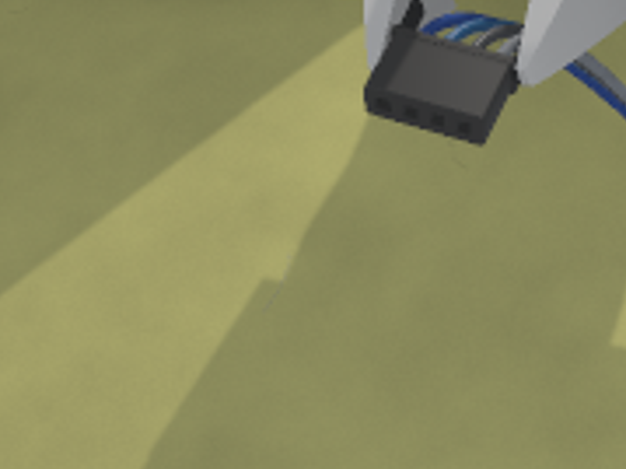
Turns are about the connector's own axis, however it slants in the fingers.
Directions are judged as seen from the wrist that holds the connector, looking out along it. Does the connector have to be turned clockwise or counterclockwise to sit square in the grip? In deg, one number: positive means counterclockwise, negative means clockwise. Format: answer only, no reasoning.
-17
